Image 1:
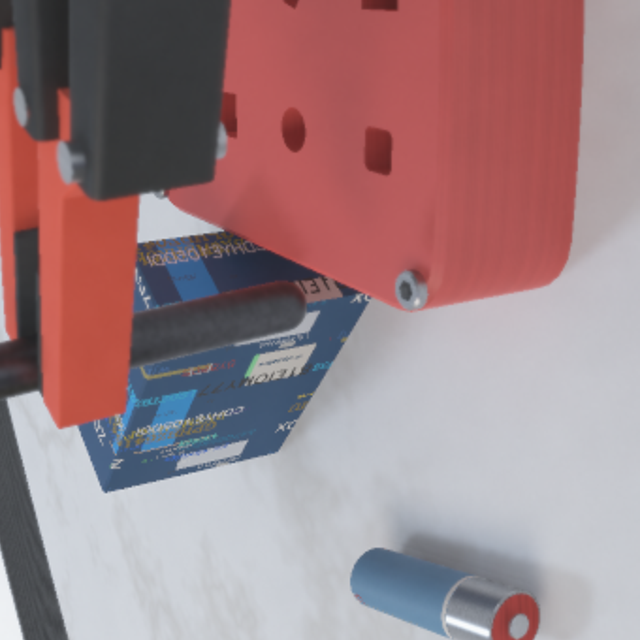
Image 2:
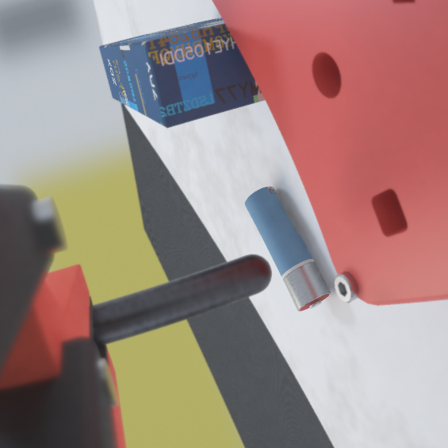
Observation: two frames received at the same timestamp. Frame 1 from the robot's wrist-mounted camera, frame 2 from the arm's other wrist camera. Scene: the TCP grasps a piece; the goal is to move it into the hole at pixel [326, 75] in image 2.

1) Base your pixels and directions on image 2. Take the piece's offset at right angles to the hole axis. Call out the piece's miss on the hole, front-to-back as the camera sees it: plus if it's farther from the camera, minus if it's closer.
+19.8 mm
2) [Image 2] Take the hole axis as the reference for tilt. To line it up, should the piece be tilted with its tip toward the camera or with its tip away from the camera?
Tilt it 3° with its tip away from the camera.
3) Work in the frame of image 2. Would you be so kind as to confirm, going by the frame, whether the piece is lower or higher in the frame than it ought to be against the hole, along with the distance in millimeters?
Lower, 31.0 mm
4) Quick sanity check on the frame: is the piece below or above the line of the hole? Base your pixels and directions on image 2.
Below
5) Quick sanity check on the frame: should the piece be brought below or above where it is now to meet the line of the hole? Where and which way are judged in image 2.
Above
